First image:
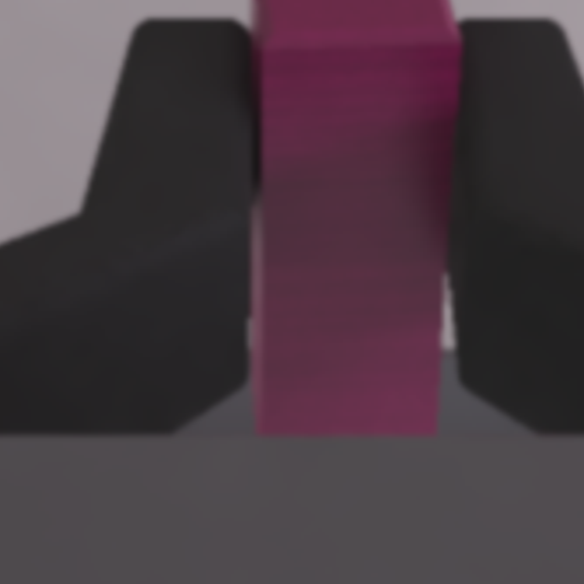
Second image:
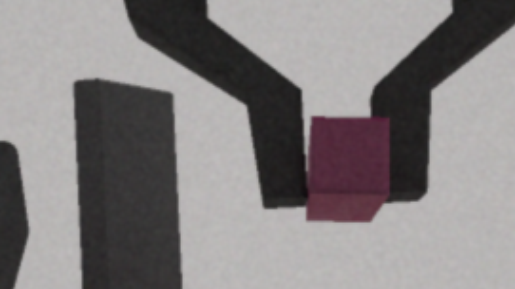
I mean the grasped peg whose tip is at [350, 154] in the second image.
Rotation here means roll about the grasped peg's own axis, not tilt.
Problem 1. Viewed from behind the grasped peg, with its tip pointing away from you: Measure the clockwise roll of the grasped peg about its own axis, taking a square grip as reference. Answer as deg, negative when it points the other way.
-4

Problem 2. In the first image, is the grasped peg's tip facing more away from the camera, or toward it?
away

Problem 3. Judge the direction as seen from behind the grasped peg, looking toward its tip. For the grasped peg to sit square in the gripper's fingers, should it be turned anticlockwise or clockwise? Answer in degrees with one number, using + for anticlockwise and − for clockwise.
-4

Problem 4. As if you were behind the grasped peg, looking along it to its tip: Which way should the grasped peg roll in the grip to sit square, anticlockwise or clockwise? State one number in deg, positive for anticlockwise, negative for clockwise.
-4
